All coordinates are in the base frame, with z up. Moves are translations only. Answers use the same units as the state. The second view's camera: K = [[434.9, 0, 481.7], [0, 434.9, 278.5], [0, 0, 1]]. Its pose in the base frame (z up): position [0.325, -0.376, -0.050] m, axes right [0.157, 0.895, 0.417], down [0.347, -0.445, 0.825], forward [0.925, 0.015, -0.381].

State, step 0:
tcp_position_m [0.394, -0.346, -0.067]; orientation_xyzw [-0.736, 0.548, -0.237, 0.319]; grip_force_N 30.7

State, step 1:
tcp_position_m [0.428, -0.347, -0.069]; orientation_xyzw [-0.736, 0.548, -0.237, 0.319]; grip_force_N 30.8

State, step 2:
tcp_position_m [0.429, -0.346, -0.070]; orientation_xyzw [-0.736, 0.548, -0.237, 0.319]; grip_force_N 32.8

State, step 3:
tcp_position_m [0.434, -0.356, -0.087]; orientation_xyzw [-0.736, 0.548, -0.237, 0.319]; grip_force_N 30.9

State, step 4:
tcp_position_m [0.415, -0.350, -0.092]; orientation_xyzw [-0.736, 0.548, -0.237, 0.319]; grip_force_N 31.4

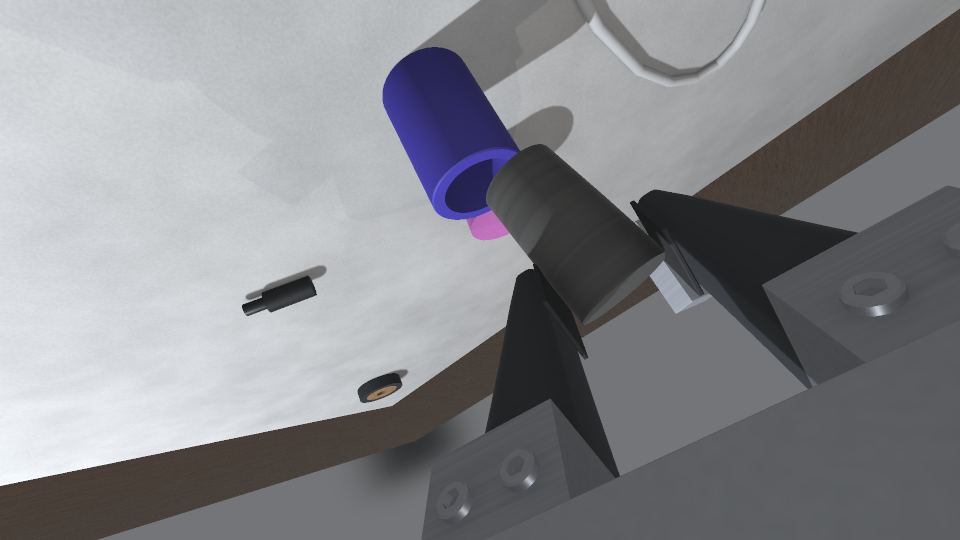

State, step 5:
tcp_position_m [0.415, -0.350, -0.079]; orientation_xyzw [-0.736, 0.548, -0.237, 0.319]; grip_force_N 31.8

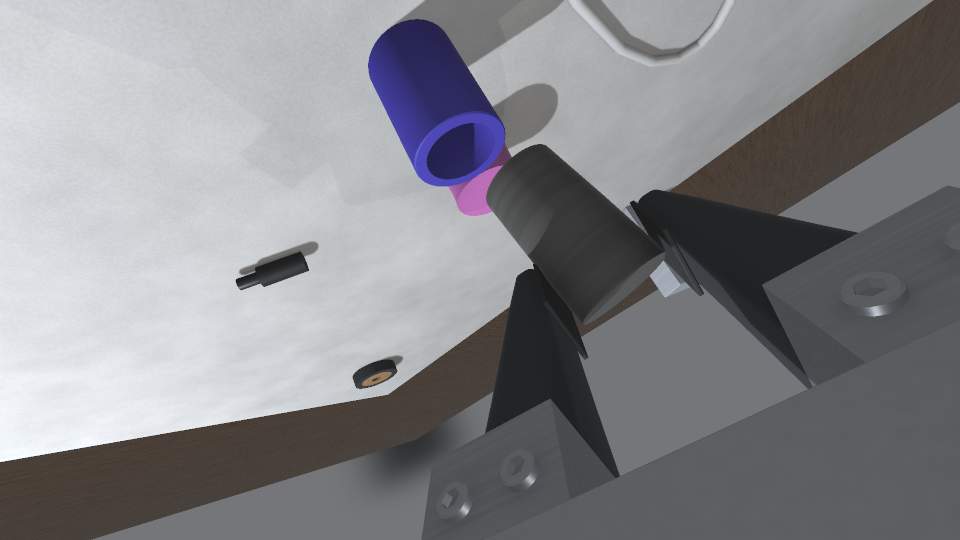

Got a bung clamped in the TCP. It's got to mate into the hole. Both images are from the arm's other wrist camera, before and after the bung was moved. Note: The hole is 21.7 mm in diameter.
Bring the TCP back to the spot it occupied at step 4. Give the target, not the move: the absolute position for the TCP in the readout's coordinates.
[0.415, -0.350, -0.092]
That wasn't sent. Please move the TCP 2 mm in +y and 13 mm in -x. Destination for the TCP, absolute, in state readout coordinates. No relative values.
[0.402, -0.348, -0.079]
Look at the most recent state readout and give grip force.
31.8 N
